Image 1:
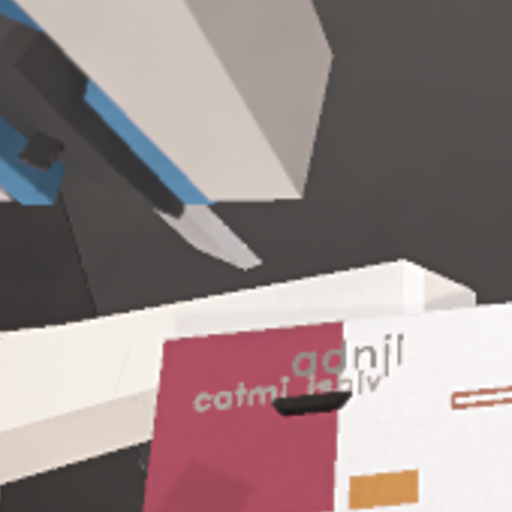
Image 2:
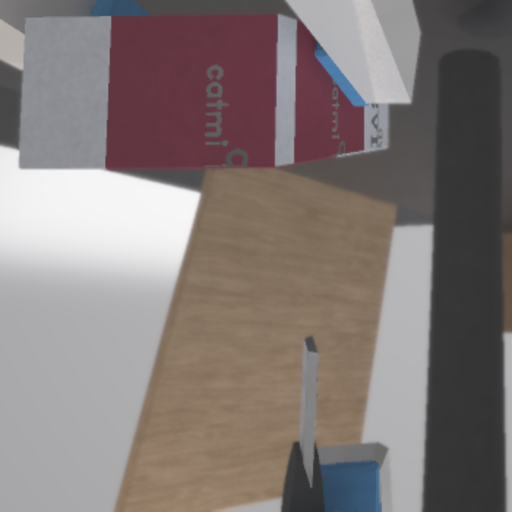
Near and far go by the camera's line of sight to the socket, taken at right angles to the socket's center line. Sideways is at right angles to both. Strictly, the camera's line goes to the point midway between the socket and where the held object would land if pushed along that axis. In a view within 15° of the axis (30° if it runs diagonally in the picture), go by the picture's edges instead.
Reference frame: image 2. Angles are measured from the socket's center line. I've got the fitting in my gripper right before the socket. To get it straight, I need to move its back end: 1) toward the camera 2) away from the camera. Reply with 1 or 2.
1
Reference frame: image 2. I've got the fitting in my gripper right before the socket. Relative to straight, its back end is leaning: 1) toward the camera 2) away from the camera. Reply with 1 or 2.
2
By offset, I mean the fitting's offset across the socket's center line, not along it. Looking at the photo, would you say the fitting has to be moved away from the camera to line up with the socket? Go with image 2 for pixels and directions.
Yes
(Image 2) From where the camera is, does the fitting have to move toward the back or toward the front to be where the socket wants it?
back
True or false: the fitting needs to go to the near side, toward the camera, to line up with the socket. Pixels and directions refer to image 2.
False
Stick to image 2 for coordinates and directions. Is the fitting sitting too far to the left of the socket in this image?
No
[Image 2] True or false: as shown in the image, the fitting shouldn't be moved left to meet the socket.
False
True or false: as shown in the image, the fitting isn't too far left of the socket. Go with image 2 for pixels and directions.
True
